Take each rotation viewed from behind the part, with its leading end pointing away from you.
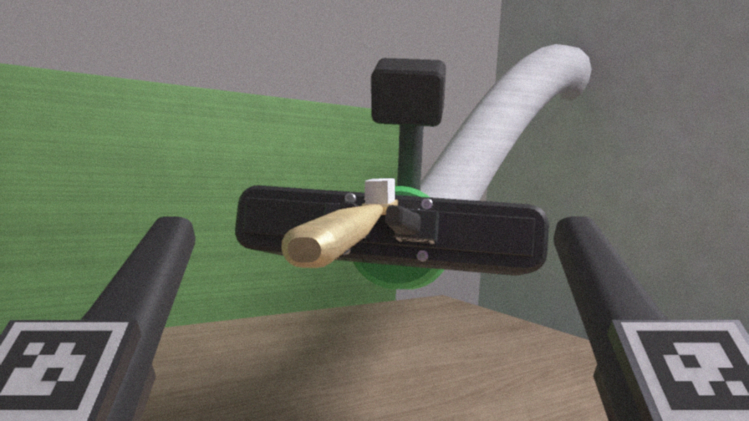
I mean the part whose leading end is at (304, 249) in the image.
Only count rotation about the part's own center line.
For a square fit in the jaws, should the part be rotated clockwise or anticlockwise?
anticlockwise
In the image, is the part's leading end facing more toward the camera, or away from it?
toward
